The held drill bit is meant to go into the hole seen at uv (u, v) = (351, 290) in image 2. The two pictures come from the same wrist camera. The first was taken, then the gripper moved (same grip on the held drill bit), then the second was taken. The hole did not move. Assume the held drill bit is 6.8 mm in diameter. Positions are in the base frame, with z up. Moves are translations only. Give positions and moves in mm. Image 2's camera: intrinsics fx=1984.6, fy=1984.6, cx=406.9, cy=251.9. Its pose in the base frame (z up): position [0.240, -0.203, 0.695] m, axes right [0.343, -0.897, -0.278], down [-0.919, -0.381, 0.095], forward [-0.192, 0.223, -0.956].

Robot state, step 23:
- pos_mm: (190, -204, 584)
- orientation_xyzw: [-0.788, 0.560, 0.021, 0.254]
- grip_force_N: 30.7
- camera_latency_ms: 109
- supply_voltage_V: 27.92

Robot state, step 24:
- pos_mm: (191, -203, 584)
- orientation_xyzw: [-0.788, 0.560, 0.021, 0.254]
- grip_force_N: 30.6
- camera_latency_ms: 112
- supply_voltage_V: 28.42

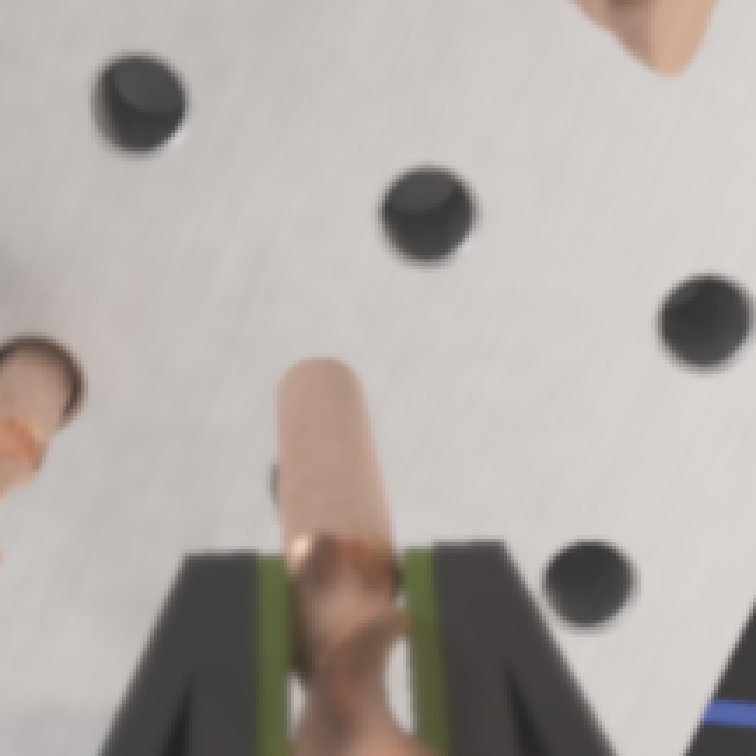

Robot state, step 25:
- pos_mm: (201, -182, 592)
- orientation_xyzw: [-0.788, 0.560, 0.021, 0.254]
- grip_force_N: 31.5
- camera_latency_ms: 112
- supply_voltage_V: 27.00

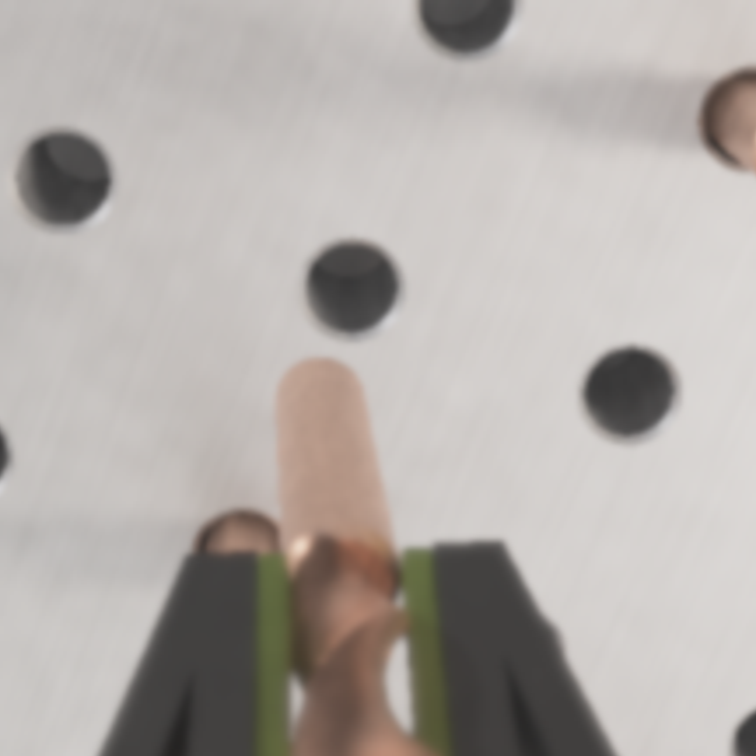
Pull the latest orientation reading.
[-0.788, 0.560, 0.021, 0.254]
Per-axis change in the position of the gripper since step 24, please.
(10, 21, 8)
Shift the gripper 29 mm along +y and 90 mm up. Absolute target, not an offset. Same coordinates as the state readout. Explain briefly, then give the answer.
Now at (201, -182, 592)
Move by (0, 29, 90)
x: 201 + 0 = 201
y: -182 + 29 = -153
z: 592 + 90 = 682
Answer: (201, -153, 682)
